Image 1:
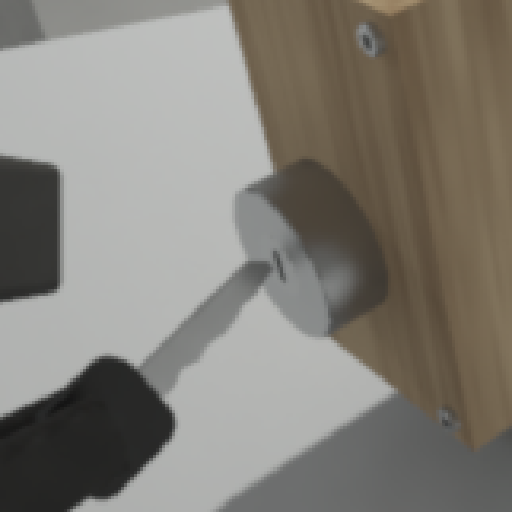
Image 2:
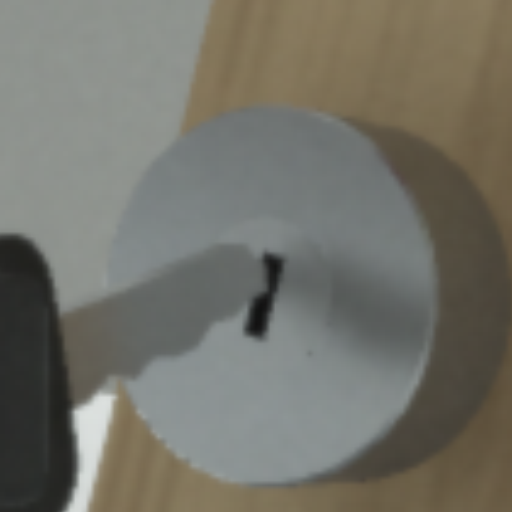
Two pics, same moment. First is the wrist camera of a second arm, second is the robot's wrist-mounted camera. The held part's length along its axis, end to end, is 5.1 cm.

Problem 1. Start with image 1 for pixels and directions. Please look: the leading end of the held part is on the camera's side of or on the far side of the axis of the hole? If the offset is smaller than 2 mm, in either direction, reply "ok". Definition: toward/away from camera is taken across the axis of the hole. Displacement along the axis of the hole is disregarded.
ok
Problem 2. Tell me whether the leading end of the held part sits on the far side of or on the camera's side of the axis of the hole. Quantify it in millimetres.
0.9 mm to the camera's side
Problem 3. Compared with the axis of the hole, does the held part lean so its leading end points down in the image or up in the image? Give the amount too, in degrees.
15° up
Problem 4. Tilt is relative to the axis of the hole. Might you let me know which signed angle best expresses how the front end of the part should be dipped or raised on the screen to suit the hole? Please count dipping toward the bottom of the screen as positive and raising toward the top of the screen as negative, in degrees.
+15°
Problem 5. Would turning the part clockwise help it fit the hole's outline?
Yes.
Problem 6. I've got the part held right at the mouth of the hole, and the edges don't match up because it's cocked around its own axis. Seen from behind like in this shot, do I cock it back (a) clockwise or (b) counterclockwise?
a
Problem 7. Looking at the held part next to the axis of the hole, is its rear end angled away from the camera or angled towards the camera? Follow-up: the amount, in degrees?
1° towards
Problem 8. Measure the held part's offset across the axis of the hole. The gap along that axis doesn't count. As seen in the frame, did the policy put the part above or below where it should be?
Above
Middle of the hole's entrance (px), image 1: x=279, y=265
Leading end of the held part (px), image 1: x=269, y=264
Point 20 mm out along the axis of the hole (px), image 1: x=185, y=317
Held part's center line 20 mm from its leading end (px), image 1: x=192, y=340
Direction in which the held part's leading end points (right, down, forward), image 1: [0.59, -0.67, 0.46]
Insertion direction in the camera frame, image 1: [0.75, -0.45, 0.49]
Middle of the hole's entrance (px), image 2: x=264, y=295
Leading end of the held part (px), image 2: x=254, y=278
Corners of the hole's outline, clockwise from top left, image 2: x=263, y=250, x=285, y=257, x=264, y=341, x=242, y=333
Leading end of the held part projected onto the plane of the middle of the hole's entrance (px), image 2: x=268, y=279
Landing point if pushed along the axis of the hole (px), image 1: x=277, y=259
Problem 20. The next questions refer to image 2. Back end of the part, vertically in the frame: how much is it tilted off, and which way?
14°, down
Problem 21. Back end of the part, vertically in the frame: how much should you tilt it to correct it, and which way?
14°, up
